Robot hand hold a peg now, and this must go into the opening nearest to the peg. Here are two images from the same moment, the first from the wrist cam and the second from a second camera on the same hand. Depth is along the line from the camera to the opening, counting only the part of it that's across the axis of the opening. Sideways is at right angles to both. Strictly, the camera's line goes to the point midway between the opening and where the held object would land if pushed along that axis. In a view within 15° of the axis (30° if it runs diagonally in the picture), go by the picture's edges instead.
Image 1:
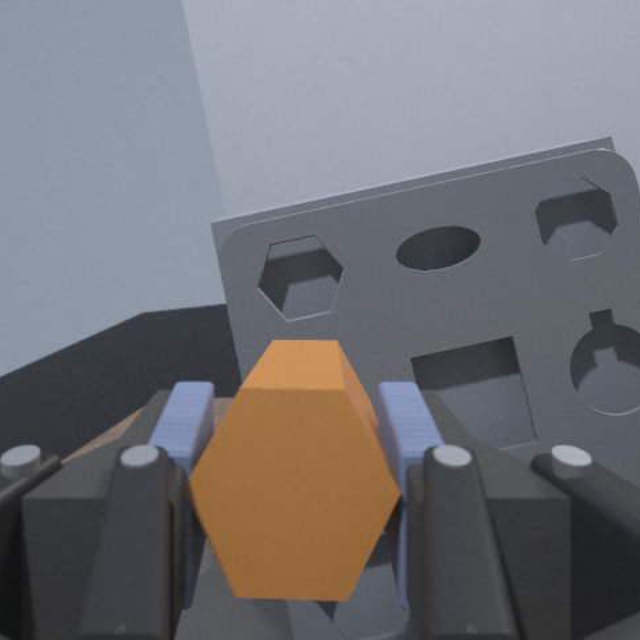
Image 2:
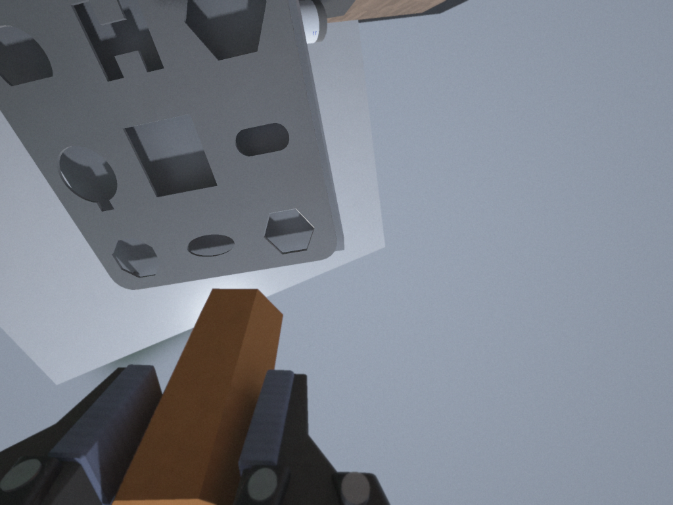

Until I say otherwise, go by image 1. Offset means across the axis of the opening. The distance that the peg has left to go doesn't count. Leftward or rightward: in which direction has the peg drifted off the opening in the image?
Rightward
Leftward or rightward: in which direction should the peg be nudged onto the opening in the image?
Leftward
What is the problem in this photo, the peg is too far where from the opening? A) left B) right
B
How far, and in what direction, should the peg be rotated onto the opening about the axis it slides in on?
12 degrees counterclockwise
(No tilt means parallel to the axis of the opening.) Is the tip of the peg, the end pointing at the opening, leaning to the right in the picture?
Yes
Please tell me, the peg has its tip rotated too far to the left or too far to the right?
Too far to the right.
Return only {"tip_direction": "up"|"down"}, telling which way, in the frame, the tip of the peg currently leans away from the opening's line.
{"tip_direction": "down"}
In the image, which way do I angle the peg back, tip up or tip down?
Tip up
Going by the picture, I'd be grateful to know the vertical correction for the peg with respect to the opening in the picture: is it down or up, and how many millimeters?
Up, 9.7 mm
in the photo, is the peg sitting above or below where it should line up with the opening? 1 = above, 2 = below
2
